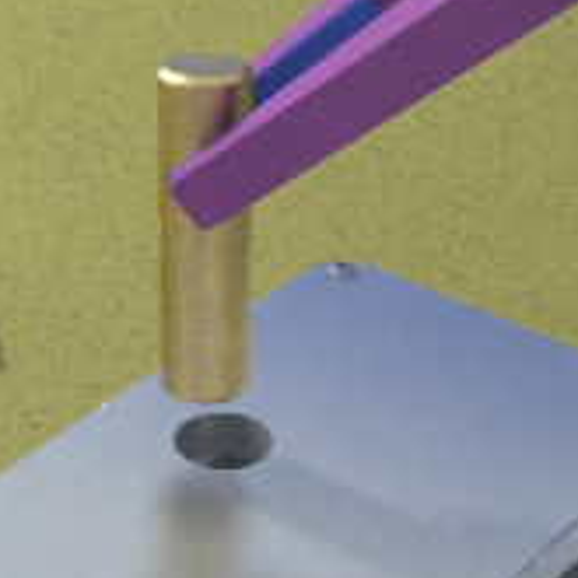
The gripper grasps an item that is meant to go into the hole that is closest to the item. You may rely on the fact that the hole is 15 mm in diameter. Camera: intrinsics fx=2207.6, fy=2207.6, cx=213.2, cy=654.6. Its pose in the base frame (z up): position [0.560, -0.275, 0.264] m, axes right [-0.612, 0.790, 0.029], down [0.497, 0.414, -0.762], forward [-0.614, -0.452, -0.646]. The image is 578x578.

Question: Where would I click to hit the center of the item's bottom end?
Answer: [205, 387]
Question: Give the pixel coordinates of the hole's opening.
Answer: [223, 440]
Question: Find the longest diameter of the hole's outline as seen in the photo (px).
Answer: 100
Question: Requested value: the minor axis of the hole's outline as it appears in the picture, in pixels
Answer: 57
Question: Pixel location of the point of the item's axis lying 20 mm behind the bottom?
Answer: [205, 258]
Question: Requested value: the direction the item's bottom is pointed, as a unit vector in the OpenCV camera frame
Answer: [0.00, 0.85, 0.52]
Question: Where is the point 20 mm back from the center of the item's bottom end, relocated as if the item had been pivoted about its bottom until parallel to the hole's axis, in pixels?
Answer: [209, 268]
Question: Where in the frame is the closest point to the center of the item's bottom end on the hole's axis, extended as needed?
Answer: [225, 384]
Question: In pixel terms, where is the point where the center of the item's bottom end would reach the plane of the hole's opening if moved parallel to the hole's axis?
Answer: [203, 444]
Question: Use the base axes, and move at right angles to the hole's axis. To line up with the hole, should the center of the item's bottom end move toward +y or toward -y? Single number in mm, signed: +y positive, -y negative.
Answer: 1.6
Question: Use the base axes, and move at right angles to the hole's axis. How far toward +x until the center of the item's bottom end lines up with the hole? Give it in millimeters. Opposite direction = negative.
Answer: -2.6
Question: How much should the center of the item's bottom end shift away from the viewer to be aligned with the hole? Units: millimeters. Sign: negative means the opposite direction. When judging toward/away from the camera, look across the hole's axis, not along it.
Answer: 1.2
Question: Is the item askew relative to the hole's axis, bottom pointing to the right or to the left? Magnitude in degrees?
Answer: 2° right
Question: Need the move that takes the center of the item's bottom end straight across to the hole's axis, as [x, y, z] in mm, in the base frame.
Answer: [-2.6, 1.6, 0.0]
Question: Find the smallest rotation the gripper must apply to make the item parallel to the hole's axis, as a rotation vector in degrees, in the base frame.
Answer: [-7, 6, 0]
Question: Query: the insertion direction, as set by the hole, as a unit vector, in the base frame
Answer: [0.00, 0.00, -1.00]
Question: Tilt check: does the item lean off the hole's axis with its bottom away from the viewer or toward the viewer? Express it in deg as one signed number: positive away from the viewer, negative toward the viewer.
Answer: -9
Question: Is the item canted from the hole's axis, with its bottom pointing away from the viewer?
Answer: No
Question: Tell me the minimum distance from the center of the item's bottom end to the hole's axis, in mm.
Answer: 3.1
